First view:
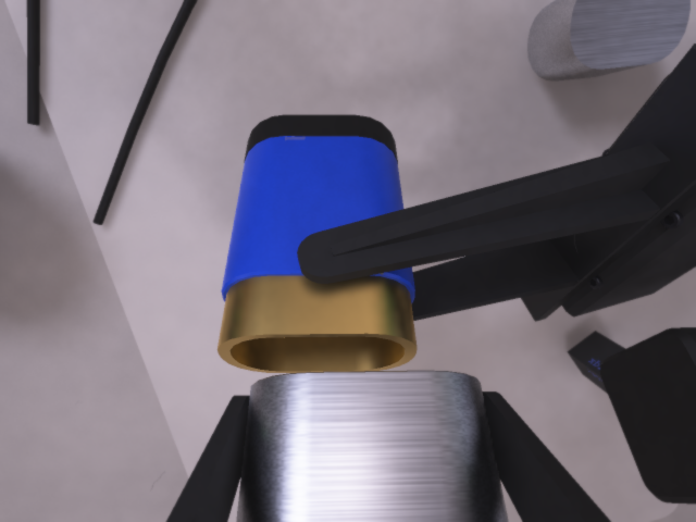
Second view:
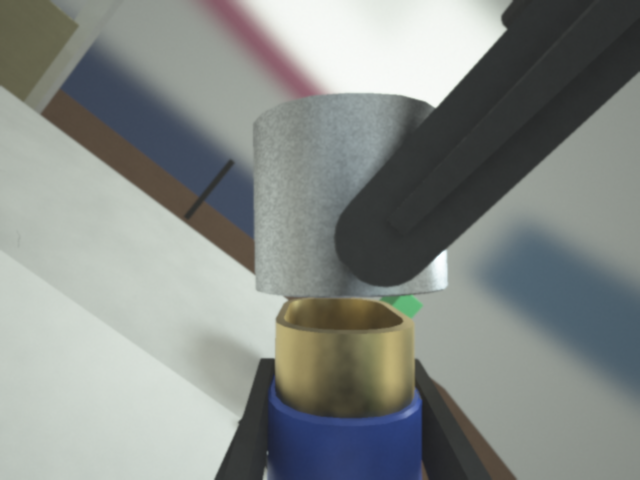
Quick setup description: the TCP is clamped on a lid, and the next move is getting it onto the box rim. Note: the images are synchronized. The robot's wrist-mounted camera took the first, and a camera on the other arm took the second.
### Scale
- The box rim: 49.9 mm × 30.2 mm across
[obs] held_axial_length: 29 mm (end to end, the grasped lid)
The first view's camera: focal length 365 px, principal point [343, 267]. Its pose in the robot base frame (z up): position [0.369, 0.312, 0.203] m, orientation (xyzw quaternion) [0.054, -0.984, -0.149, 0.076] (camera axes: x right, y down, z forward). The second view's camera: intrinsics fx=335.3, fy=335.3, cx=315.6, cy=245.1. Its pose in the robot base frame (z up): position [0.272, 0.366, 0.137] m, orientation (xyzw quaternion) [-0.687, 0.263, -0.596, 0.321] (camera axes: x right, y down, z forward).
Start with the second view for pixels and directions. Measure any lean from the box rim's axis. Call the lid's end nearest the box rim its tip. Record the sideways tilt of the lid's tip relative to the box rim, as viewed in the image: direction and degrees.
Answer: Right, 2°
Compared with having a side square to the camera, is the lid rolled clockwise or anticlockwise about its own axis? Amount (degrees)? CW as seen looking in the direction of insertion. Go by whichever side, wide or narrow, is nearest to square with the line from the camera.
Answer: 5° anticlockwise
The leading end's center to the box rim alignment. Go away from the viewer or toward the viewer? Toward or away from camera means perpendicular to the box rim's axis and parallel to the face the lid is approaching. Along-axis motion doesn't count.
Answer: Away
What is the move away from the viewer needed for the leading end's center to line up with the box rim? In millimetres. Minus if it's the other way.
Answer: 11
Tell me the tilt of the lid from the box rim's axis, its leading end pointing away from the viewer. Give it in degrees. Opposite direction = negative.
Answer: 0
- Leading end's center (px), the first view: [364, 389]
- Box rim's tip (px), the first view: [318, 356]
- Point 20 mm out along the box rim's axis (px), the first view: [317, 442]
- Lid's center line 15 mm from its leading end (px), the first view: [367, 457]
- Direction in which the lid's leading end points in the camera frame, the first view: [-0.02, -0.86, 0.51]
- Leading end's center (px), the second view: [342, 281]
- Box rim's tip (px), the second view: [339, 310]
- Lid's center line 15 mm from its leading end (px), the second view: [341, 213]
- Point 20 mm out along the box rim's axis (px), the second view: [339, 231]
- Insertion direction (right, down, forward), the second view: [-0.01, 1.00, -0.02]
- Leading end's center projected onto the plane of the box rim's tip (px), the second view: [342, 319]
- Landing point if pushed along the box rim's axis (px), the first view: [363, 355]
